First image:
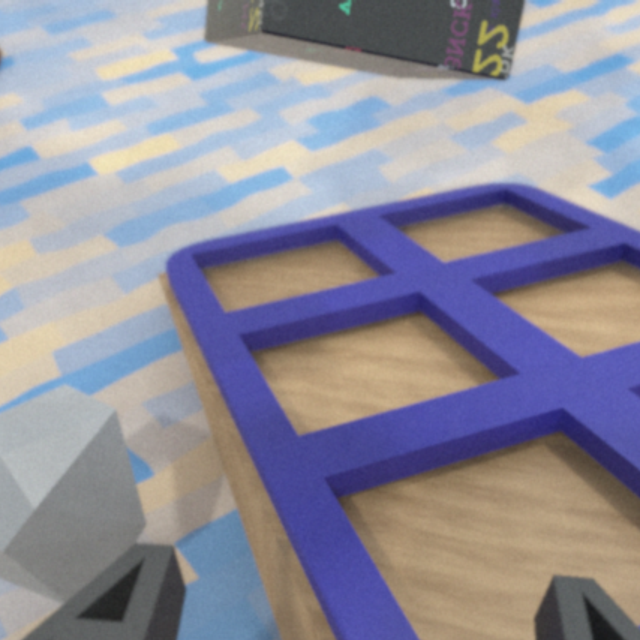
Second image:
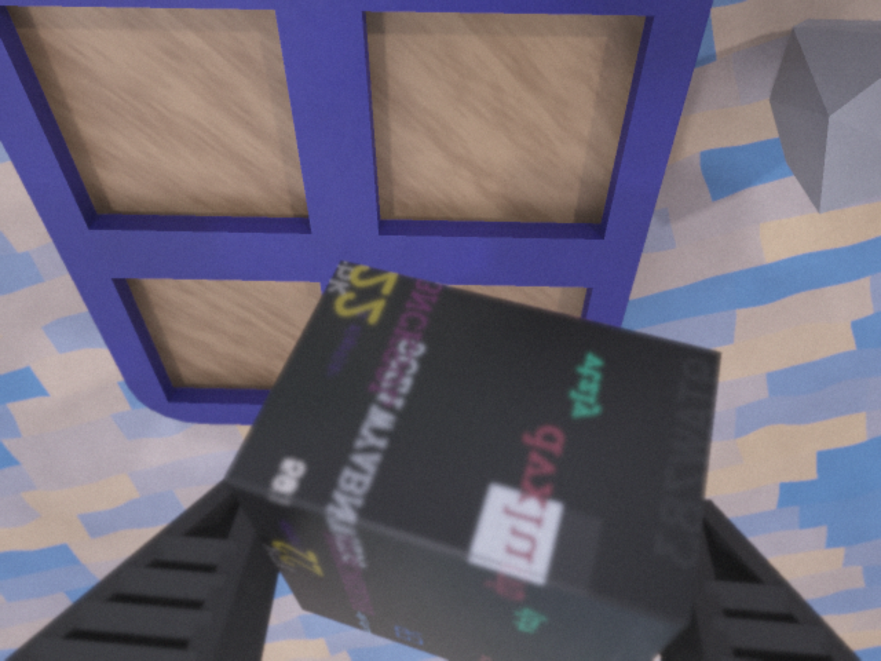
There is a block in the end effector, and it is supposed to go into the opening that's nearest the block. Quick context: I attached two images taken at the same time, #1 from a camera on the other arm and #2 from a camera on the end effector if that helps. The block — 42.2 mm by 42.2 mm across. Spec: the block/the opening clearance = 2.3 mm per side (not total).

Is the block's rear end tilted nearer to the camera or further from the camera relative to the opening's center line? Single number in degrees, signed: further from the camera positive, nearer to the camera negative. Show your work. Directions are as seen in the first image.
If it were straight, the block would be seen about 83° from end-on
It's seen about 94° from end-on
Its rear end leans 94 - 83 = 11° further from the camera, so its leading end points nearer to the camera
=> 11
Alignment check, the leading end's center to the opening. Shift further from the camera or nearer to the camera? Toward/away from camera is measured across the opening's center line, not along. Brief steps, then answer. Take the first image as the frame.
The first image: leading end at (344, 60), opening at (368, 352)
The second image: leading end at (509, 400), opening at (498, 140)
Let g be the gap along the axis, d the offset away from the first image's camera, and s the offset to the right in the first image
s ≈ -0.4 mm
In the first image it looks 52.1 mm out along the axis: 0.88 g + 0.47 d = 52.1
In the second image it looks 33.3 mm out along the axis: 0.55 g + 0.75 d - 0.37 s = 33.3
Solving: g = 58.5 mm, d = 1.3 mm
=> nearer
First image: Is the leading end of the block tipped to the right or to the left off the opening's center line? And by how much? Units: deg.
14° left
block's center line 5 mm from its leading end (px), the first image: (348, 29)
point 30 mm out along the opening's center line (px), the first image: (358, 217)
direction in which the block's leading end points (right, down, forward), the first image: [-0.15, 0.92, 0.35]
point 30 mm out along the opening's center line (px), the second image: (504, 248)
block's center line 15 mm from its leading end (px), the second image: (478, 503)
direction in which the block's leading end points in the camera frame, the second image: [0.31, -0.77, 0.56]
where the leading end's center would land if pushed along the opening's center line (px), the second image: (497, 147)
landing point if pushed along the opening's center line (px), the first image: (365, 349)
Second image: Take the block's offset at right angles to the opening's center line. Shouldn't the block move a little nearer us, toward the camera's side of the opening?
Yes
